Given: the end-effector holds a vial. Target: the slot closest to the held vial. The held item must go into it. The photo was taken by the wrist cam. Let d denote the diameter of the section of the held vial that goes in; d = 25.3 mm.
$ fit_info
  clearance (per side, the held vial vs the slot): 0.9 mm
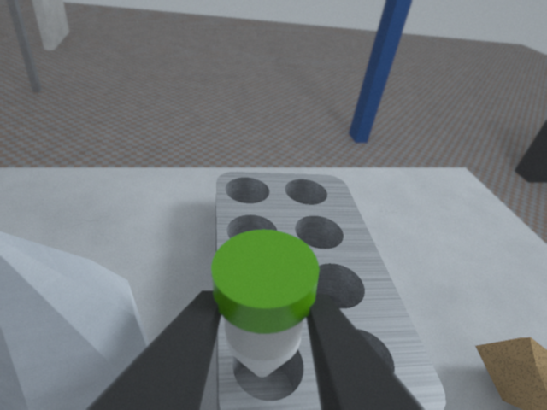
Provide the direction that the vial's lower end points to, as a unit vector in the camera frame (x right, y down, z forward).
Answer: [-0.03, 0.80, 0.60]
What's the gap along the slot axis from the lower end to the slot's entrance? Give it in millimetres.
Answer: 0.5 mm
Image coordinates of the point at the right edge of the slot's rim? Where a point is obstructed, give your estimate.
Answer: (303, 372)
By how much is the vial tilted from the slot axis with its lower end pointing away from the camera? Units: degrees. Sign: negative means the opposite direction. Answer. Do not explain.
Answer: -0.7
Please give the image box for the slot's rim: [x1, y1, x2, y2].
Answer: [232, 332, 303, 401]
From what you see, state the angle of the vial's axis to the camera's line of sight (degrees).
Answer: 29.5°
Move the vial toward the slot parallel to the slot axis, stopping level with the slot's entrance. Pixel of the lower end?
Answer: (262, 369)
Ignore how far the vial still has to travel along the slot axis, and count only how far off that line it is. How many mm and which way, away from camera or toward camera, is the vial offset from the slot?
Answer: 2.7 mm toward the camera.
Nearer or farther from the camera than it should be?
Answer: nearer
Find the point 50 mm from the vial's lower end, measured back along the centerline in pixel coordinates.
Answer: (265, 276)
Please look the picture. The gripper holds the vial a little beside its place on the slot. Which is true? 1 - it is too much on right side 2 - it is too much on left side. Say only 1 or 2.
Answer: 2
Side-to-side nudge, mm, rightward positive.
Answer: 1.9 mm
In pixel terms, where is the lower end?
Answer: (262, 368)
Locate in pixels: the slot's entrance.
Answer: (268, 363)
